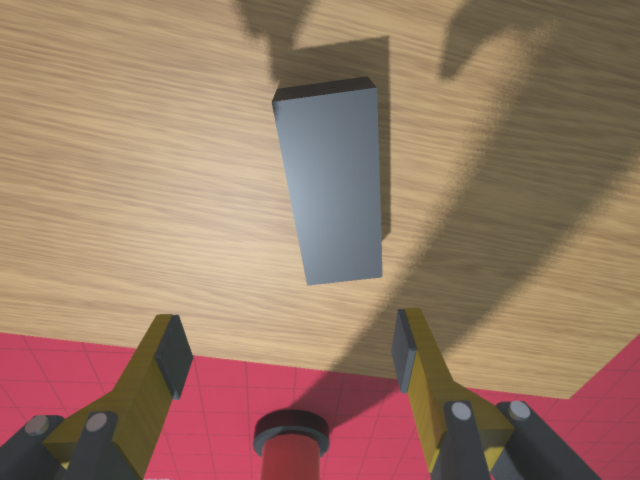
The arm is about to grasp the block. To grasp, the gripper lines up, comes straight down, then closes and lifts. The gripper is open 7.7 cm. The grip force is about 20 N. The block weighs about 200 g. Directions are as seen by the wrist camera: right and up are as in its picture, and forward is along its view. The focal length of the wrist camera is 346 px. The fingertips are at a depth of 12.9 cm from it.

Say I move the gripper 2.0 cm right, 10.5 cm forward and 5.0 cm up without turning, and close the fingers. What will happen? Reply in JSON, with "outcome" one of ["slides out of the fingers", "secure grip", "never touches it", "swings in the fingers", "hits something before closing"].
{"outcome": "secure grip"}
